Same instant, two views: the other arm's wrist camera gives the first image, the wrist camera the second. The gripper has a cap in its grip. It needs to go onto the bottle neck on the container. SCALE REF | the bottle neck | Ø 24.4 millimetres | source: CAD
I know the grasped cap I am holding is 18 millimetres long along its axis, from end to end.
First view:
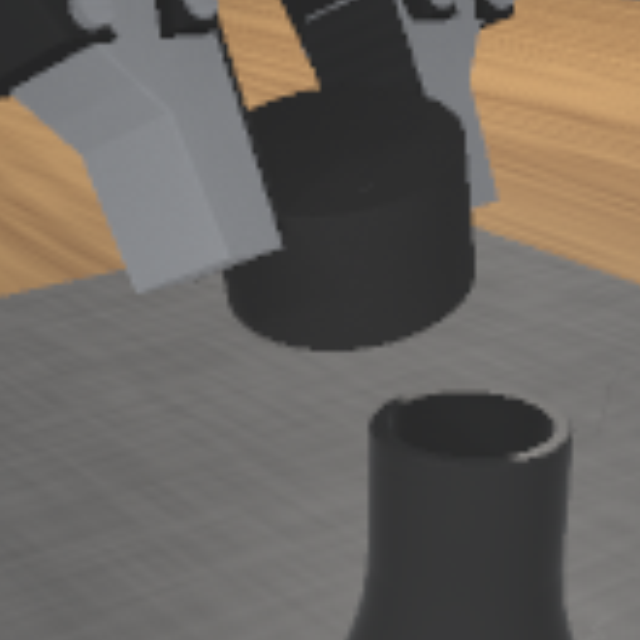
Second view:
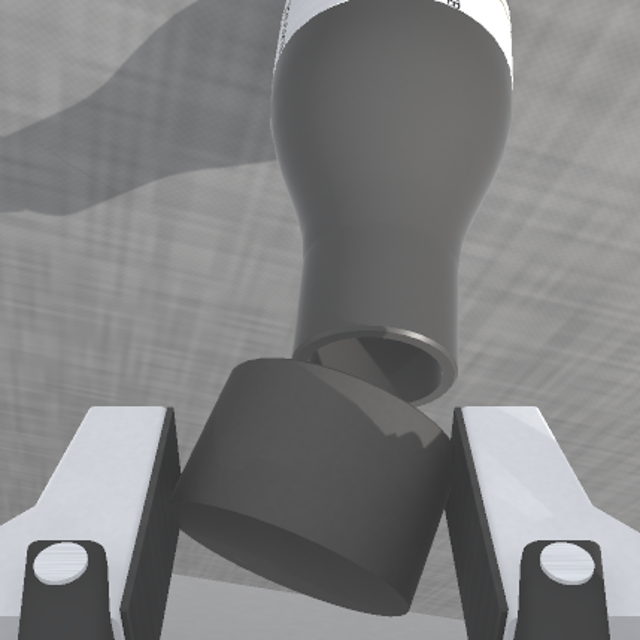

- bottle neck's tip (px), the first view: (471, 423)
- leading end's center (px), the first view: (351, 277)
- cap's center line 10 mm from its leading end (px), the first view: (341, 207)
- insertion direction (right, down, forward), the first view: [0.00, 0.90, 0.43]
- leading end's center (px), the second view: (342, 423)
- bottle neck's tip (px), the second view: (373, 374)
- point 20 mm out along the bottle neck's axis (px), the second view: (365, 502)
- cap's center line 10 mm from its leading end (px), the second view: (311, 496)
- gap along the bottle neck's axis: 16.1 mm
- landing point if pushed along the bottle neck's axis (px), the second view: (351, 314)
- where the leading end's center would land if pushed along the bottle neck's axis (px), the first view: (350, 401)
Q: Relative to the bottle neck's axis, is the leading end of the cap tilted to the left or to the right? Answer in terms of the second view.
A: right
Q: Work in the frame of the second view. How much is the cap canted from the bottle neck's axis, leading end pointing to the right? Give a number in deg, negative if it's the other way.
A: 17
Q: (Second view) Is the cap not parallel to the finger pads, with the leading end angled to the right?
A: yes
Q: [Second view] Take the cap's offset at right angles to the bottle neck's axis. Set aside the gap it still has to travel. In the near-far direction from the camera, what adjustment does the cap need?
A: Move it farther from the camera.
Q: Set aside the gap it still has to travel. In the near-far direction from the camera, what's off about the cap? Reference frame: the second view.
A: It's too near the camera.
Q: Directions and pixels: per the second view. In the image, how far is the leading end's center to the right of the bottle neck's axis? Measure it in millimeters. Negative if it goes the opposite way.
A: -3.7
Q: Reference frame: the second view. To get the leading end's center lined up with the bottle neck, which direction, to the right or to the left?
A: right
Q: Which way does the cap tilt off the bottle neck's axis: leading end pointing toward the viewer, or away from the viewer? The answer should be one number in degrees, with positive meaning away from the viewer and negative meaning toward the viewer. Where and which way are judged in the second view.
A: -4
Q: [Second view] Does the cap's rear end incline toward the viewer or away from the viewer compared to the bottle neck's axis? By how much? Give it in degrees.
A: 4 deg away
